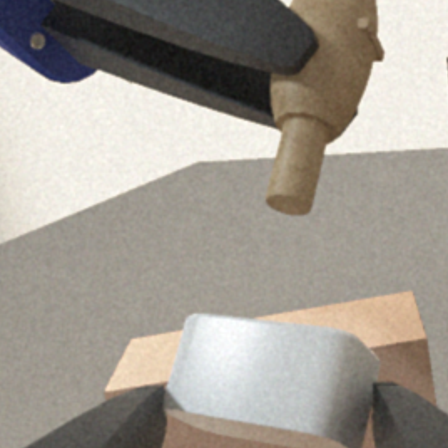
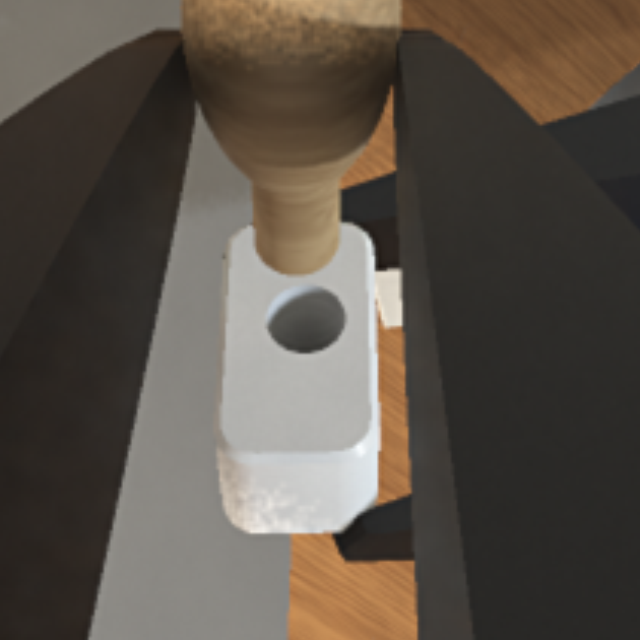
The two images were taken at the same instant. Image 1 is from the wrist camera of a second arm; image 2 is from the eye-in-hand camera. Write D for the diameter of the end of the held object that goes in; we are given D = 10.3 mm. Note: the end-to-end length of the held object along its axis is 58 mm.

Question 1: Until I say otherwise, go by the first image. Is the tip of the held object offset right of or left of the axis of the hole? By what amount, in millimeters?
left, 7.1 mm

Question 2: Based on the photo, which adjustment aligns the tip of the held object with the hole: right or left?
right

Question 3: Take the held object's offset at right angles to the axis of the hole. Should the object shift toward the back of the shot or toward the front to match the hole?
Toward the front
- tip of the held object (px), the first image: x=287, y=205
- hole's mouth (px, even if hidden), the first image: x=289, y=336
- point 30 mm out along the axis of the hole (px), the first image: x=323, y=202
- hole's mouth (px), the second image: x=305, y=318
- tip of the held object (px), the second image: x=297, y=242
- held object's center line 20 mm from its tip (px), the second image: x=294, y=136
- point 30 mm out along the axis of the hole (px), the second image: x=300, y=183
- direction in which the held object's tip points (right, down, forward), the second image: [-0.03, 0.72, 0.69]
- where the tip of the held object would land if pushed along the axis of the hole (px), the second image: x=302, y=371
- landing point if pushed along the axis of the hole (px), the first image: x=254, y=332
